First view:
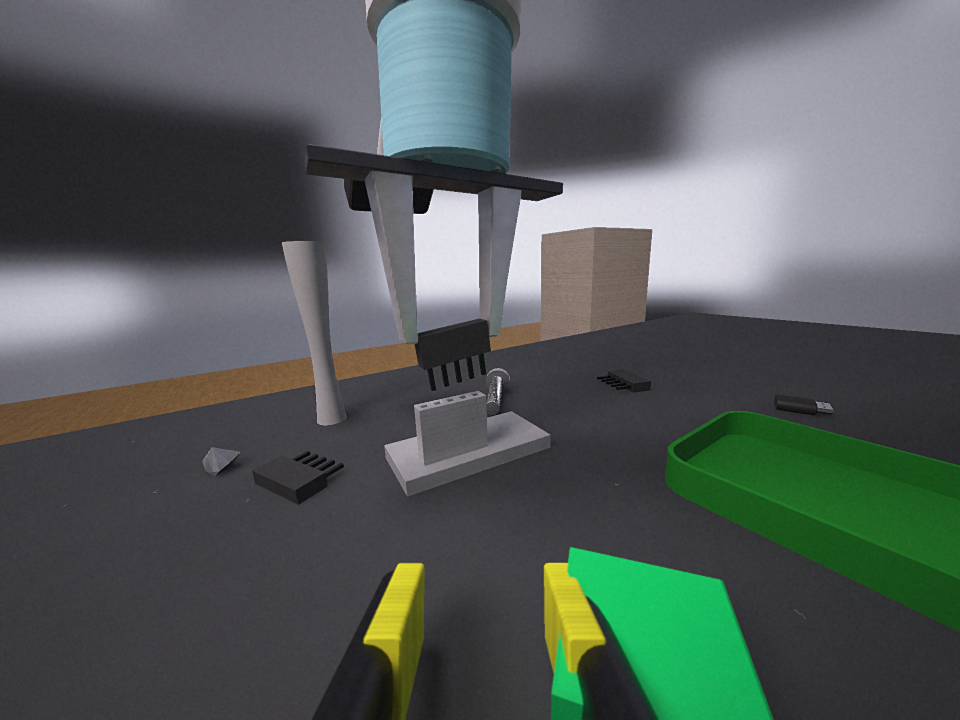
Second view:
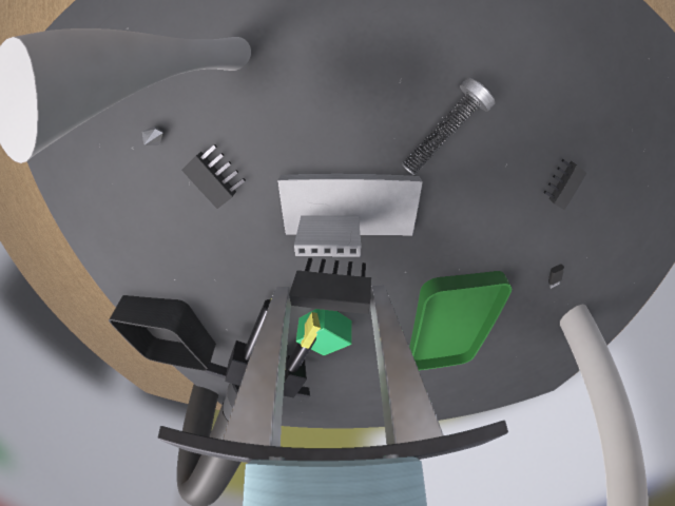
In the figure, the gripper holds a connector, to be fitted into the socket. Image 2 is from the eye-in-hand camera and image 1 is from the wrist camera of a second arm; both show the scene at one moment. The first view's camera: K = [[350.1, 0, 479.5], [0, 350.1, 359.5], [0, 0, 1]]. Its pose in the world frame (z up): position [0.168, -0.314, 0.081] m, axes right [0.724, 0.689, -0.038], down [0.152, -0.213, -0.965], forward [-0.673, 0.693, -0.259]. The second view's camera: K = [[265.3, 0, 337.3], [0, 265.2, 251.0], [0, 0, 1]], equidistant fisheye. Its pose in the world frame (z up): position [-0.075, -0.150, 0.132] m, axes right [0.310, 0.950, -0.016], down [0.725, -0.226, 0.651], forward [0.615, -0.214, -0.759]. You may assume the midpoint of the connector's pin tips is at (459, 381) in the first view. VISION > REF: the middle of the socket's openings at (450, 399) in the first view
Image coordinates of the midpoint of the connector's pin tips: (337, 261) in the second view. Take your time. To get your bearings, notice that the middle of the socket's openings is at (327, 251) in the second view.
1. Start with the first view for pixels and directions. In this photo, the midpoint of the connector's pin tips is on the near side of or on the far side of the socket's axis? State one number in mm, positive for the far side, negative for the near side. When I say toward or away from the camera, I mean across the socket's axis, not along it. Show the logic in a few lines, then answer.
The first view: leading end at (459, 381), socket at (450, 399)
The second view: leading end at (337, 261), socket at (327, 251)
Let g be the gap along the axis, d the offset away from the first view's camera, and s the offset to the right in the first view
s ≈ 5.5 mm
In the first view it looks 9.8 mm out along the axis: 0.93 g + 0.36 d - 0.01 s = 9.8
In the second view it looks 5.7 mm out along the axis: 0.65 g - 0.72 d + 0.24 s = 5.7
Solving: g = 9.6 mm, d = 2.6 mm
So: 2.6
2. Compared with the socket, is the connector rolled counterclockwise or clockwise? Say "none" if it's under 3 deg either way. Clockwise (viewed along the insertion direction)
none
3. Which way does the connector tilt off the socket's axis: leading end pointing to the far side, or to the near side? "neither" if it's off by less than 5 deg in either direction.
neither
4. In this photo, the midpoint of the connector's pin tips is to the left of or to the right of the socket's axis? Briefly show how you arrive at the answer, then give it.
Leading end at (459, 381), socket at (450, 399)
Gap along the axis ≈ 9.5 mm
Pushed straight in, it lands at (460, 397)
Its miss has a component of 9.5 px right
Scale that way ≈ 1.73 px/mm
Offset = 9.5 / 1.73 = 5.5 mm
So: right
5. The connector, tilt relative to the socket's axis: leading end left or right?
right
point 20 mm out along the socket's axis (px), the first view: (448, 366)
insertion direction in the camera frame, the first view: [0.04, 0.97, 0.26]
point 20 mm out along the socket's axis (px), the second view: (325, 274)
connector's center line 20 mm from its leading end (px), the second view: (332, 286)
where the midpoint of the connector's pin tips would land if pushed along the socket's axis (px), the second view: (337, 251)
